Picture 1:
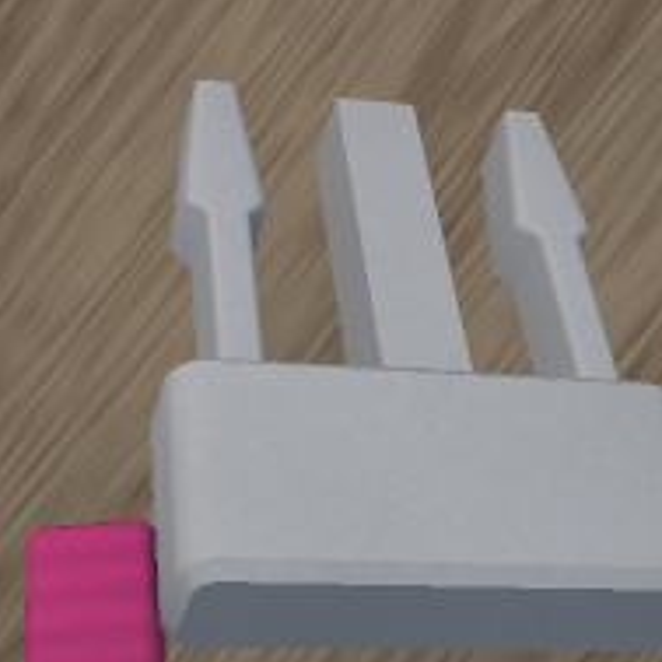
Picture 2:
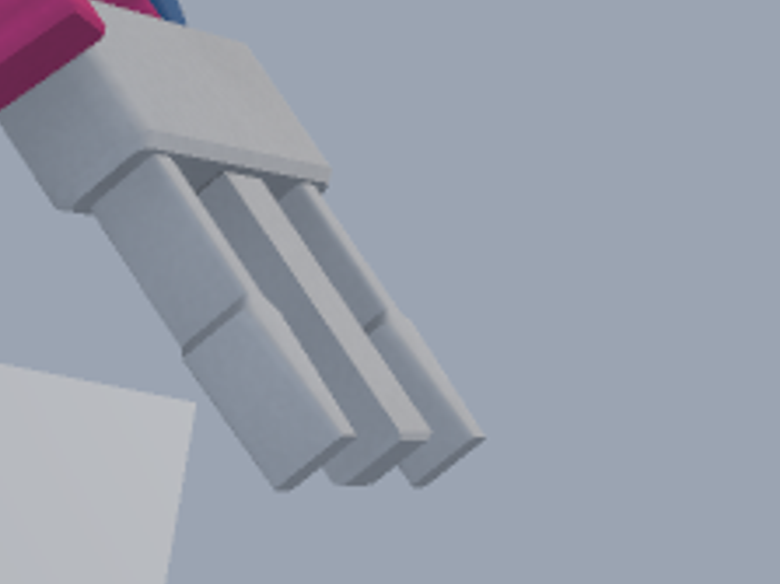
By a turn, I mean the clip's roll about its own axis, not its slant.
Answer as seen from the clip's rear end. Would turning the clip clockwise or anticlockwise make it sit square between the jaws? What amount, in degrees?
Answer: Anticlockwise, 13 degrees
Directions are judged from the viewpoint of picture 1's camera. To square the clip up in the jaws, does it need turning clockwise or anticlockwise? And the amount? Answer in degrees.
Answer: Anticlockwise, 13 degrees
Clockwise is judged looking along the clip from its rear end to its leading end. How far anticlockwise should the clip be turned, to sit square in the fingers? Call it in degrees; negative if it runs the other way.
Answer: 13
